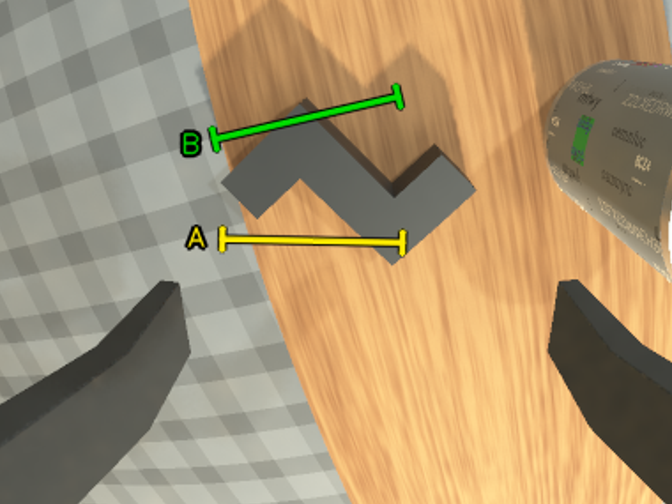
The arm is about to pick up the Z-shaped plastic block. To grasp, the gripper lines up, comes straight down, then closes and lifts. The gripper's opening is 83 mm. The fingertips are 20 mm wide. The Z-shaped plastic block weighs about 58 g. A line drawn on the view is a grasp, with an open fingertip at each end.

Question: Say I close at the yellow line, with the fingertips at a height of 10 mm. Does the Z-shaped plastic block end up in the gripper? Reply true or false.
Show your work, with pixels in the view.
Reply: Open fingertips: (222, 239) and (402, 242)
Way in: a finger hits the Z-shaped plastic block at (416, 233).
Answer: false
